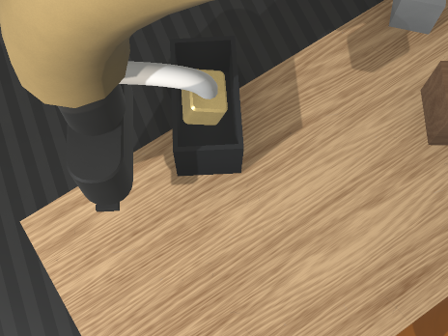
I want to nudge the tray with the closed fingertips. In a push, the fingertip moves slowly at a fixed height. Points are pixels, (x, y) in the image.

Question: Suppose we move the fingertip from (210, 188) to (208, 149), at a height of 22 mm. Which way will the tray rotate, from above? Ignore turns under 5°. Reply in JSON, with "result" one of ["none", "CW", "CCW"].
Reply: {"result": "none"}
